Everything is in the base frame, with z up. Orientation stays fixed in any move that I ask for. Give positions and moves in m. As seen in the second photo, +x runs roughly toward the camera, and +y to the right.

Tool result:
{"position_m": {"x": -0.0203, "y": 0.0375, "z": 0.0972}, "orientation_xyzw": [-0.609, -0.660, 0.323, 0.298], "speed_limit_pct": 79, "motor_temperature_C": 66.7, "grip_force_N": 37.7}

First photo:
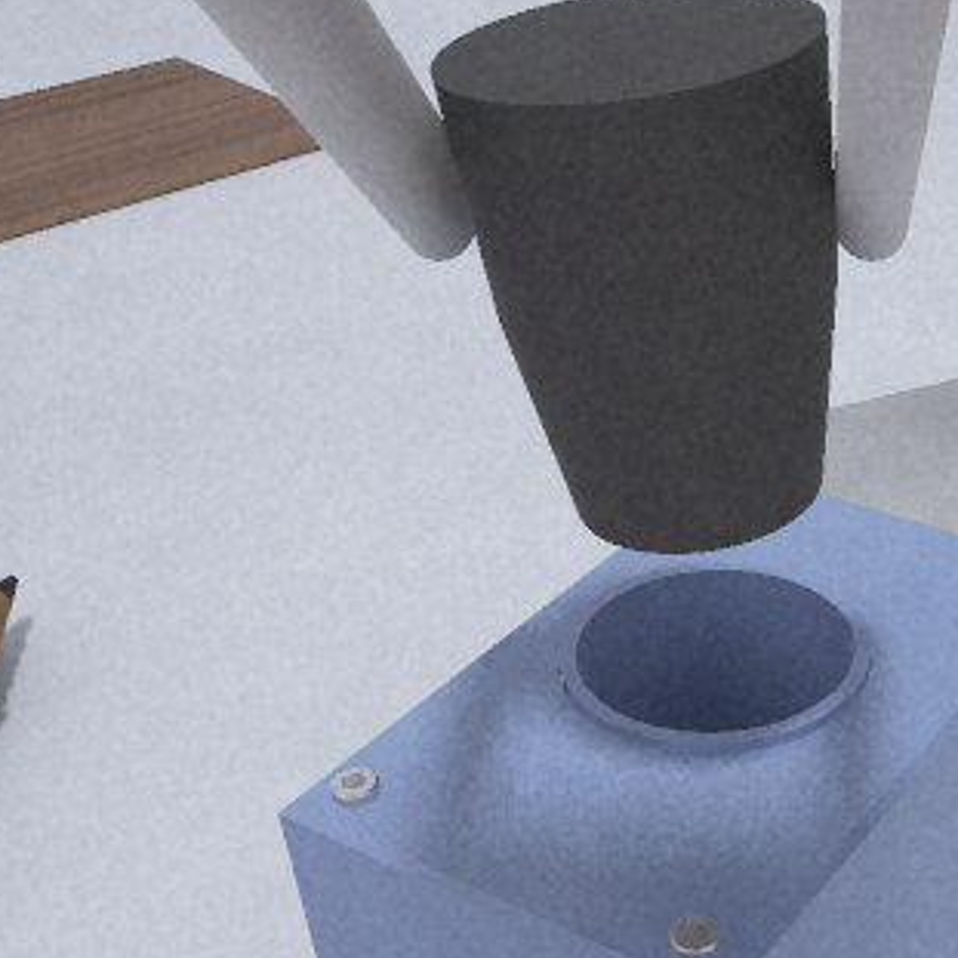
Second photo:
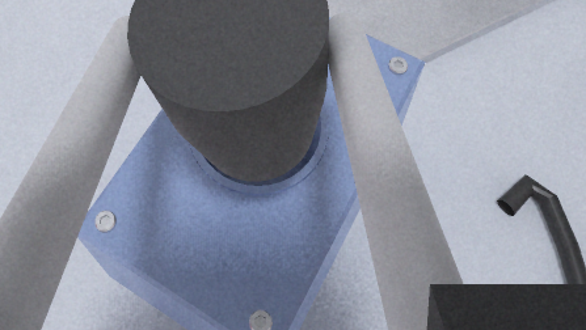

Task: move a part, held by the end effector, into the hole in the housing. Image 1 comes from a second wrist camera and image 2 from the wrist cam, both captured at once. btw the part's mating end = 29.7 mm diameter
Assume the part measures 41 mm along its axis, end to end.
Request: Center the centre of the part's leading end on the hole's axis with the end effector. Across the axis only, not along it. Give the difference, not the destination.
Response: {"x": -0.0120, "y": -0.0011, "z": 0.0000}

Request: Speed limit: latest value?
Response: 79%
